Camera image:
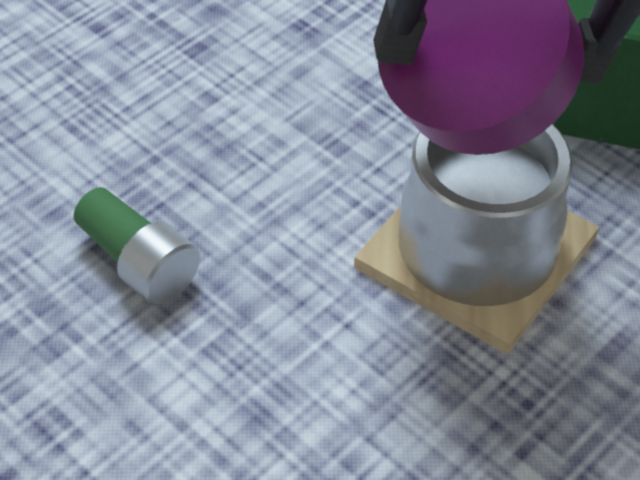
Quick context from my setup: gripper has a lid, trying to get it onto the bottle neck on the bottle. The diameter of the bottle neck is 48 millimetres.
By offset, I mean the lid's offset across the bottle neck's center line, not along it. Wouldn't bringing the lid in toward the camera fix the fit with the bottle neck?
Yes
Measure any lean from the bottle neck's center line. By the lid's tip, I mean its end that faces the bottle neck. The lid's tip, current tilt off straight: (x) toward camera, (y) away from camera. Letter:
y
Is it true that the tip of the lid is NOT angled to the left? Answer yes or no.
yes
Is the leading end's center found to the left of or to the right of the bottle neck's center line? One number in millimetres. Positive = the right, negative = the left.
-5.0
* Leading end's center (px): (489, 65)
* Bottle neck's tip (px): (492, 154)
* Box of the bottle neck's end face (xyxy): [416, 100, 569, 212]
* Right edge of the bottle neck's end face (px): (569, 165)
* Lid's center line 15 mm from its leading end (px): (473, 42)
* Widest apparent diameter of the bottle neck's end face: 155 px
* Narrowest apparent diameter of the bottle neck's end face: 111 px
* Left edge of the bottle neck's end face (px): (416, 143)
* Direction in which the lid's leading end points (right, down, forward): [0.39, 0.28, 0.88]
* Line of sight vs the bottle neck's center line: 44 degrees
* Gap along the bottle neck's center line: 34.6 mm
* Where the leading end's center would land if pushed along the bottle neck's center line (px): (476, 150)
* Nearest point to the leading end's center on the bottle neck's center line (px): (506, 69)
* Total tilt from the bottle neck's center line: 31 degrees
